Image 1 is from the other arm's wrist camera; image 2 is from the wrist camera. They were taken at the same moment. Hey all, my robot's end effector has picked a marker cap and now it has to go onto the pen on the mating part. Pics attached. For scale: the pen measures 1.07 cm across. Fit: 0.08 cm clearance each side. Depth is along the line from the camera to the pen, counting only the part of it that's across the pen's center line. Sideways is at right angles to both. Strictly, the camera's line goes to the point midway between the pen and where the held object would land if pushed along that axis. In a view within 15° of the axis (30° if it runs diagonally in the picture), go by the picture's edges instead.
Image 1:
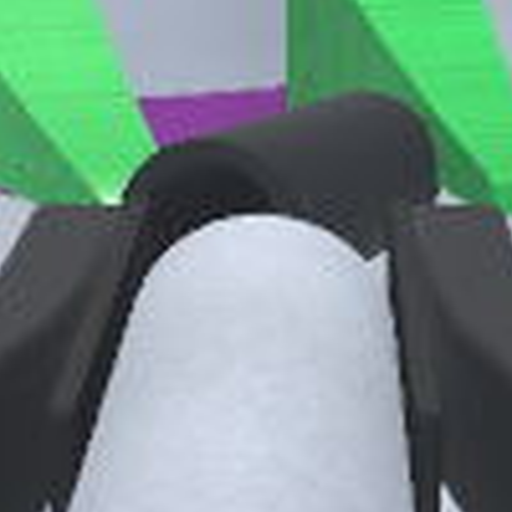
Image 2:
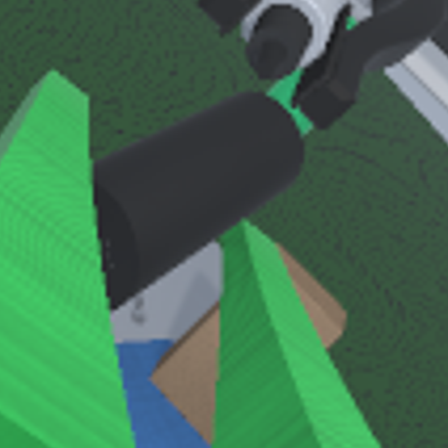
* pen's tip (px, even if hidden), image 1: [271, 248]
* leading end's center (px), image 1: [207, 239]
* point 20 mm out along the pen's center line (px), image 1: [278, 179]
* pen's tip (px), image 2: [264, 70]
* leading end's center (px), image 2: [257, 142]
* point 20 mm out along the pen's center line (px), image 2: [239, 121]
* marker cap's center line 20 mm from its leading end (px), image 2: [190, 181]
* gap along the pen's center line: 13.7 mm
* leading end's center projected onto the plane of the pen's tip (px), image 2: [273, 105]
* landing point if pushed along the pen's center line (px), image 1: [196, 292]

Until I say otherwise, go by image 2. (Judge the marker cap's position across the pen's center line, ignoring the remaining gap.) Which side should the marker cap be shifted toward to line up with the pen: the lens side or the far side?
the lens side

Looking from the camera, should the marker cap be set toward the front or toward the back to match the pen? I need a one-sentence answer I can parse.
It should be set toward the front.

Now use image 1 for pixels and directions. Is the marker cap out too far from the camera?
Yes
